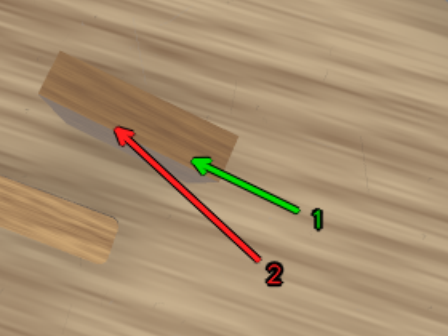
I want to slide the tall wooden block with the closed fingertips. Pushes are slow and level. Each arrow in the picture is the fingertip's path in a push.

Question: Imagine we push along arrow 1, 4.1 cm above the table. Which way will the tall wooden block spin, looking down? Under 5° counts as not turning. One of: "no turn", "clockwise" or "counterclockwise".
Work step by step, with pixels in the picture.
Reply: The push goes from (296, 210) to (194, 160).
In the picture, it goes mostly left.
The center of mass is at (135, 128).
The push's line passes through the center of mass.
Pushing left, through the center of mass, slides it with almost no turn.
Answer: no turn
